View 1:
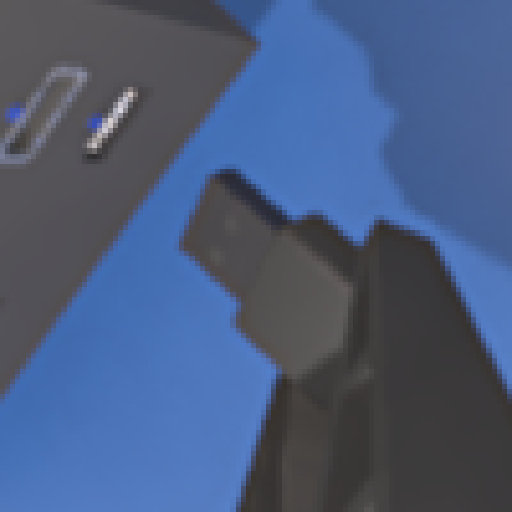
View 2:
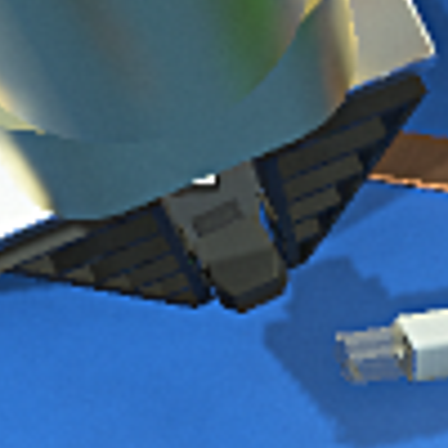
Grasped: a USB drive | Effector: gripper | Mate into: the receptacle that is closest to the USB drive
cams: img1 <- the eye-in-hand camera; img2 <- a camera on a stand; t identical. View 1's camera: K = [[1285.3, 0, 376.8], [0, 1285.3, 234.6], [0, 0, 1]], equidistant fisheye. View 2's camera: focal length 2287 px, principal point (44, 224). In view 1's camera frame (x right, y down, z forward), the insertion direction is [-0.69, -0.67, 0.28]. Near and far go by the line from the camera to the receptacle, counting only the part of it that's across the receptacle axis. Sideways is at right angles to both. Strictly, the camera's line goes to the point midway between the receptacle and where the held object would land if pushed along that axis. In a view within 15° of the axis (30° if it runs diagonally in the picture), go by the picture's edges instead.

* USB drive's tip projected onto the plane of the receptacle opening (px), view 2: (200, 181)
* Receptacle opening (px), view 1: (118, 124)
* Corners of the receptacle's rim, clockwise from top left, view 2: (171, 180), (220, 175), (220, 192), (171, 197)
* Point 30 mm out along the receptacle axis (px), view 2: (221, 246)
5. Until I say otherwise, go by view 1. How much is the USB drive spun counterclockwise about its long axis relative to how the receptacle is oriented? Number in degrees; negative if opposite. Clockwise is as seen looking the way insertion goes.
20
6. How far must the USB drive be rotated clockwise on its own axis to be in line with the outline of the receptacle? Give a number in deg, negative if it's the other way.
20
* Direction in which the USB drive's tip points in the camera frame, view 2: [-0.21, -0.50, 0.84]
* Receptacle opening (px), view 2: (196, 186)
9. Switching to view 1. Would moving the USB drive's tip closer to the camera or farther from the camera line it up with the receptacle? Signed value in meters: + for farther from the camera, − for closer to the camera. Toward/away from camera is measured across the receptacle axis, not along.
0.0017
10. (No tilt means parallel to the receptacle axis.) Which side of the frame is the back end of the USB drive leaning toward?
Right
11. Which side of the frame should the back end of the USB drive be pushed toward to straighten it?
Left
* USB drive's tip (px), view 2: (215, 214)
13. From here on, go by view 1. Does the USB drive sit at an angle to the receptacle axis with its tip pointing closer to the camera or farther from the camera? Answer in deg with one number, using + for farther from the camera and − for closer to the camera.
0
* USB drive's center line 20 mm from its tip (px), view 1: (321, 310)
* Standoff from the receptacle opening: 0.0173 m
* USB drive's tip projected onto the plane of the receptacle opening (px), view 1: (116, 117)
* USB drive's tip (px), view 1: (203, 206)
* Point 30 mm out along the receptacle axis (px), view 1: (272, 282)
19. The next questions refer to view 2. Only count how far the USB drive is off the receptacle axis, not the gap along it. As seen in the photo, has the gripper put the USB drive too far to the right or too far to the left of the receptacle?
It has put it too far to the right.
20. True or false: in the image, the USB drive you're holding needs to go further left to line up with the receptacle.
True
